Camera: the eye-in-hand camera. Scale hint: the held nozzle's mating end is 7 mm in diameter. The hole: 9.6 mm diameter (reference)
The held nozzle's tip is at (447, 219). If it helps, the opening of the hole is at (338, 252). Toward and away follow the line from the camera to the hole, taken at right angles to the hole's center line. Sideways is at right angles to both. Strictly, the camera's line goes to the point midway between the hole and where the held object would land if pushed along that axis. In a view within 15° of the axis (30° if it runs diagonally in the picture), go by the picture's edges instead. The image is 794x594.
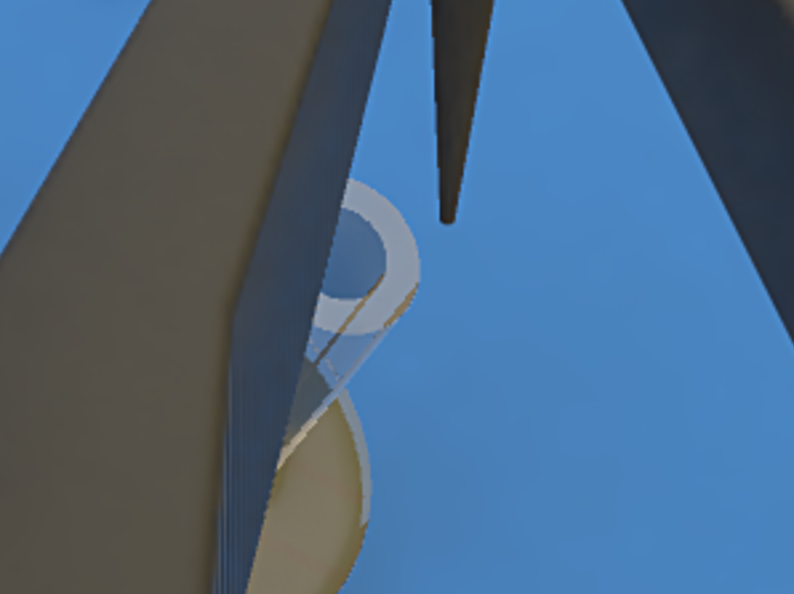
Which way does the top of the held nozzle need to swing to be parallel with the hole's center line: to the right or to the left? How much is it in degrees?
Right, 20°
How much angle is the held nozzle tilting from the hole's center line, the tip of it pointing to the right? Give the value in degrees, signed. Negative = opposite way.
20
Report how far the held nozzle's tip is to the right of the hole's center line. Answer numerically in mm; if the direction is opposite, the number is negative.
6.1
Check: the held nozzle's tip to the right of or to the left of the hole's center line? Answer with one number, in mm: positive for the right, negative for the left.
6.1
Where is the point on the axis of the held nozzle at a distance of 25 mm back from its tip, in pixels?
(460, 32)
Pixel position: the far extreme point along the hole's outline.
(365, 218)
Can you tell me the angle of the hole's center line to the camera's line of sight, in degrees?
34°
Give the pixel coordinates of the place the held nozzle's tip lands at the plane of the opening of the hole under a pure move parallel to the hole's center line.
(399, 279)
